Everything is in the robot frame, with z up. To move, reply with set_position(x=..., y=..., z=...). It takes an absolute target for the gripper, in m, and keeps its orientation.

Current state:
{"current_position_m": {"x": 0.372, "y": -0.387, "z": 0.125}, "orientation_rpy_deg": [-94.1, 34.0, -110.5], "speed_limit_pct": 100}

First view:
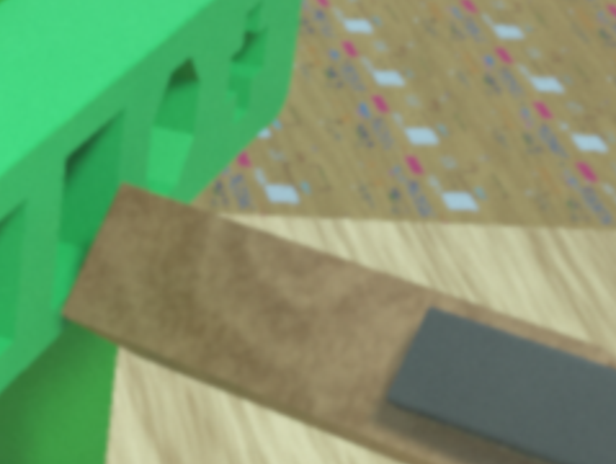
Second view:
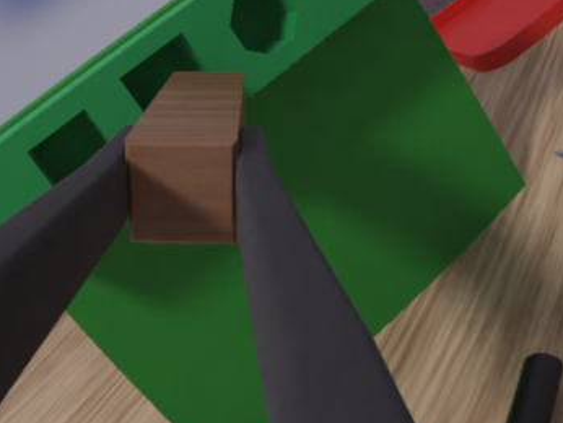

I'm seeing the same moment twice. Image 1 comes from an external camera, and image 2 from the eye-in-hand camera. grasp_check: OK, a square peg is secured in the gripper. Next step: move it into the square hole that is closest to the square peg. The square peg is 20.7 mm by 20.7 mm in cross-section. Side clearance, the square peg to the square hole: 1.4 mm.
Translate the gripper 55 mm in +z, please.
set_position(x=0.372, y=-0.387, z=0.180)
